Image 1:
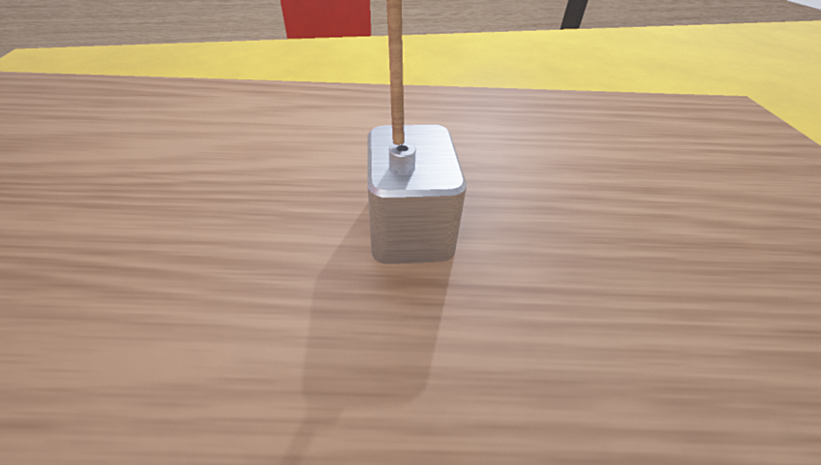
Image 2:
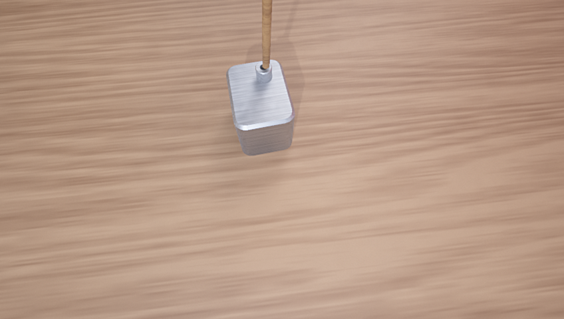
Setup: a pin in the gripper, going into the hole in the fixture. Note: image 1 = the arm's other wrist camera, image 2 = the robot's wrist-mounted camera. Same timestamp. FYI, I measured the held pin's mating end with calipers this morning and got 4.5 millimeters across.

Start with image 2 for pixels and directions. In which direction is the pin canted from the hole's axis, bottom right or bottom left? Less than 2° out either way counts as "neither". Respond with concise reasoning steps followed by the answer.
Bottom at (266, 65)
30 mm back along its center line: (266, 26)
If it were straight, that would be at (263, 20)
The difference has a component of 3.1 px right
At about 2.06 px/mm, that's 3.1 / 2.06 = 1.5 mm
Its top leans asin(1.5 / 30) = 3° that way, so its bottom points left
=> left
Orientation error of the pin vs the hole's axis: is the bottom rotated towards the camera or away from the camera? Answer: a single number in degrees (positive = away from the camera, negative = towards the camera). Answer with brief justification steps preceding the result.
If it were straight, the pin would be seen about 44° from end-on
It's seen about 37° from end-on
Its top leans 44 - 37 = 7° towards the camera, so its bottom points away from the camera
=> 7
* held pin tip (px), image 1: (398, 142)
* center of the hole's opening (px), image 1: (402, 148)
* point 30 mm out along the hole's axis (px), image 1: (404, 64)
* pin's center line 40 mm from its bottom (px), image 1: (394, 17)
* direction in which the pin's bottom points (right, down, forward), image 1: [0.02, 0.80, 0.60]
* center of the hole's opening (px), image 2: (263, 67)
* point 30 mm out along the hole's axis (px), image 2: (260, 22)
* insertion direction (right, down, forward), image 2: [0.00, 0.41, 0.91]
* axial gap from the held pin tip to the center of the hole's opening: 1.7 mm
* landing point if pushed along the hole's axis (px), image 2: (266, 67)
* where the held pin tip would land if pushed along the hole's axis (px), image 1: (398, 146)
